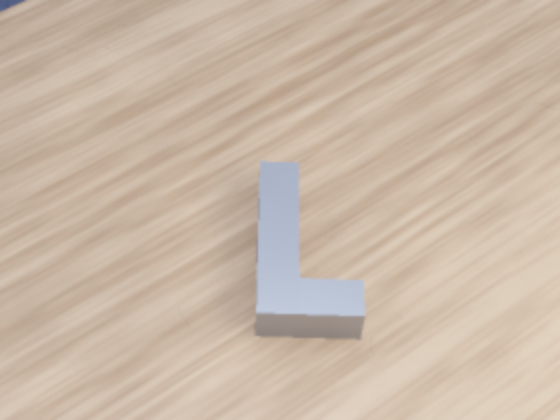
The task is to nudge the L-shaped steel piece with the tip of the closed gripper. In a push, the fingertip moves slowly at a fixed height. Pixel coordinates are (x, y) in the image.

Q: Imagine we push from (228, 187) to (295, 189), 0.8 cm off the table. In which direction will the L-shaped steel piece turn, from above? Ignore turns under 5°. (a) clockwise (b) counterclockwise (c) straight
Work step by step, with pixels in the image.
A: In the image, it goes mostly right.
The center of mass is at (290, 261).
The push's line passes above the center of mass.
Pushing right, above the center of mass, turns it clockwise.
Answer: a
